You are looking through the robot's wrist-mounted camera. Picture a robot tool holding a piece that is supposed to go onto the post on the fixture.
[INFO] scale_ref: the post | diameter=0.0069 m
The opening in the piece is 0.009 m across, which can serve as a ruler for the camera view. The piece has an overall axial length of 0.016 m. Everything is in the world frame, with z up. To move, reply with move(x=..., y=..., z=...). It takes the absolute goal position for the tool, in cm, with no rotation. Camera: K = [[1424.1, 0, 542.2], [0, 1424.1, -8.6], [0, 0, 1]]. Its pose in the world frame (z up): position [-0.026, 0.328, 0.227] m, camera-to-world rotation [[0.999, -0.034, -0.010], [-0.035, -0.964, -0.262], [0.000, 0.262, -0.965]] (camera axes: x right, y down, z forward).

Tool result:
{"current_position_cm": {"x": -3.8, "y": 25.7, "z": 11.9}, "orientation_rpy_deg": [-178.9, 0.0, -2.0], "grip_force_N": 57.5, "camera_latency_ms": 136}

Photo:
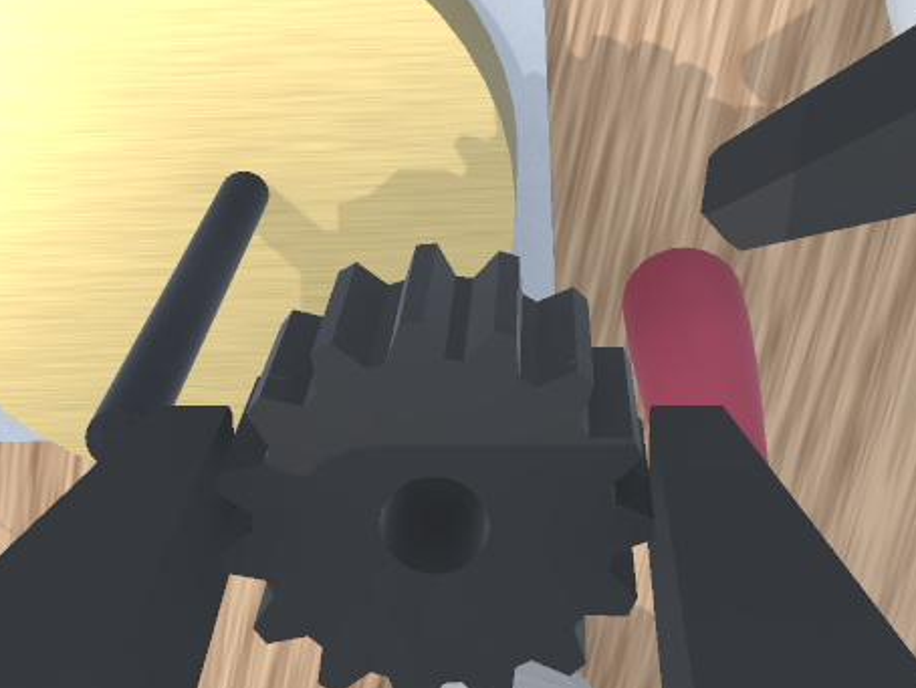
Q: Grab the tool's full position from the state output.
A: {"x": -3.8, "y": 25.7, "z": 11.9}

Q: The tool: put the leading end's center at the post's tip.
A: move(x=-7.1, y=25.2, z=11.2)
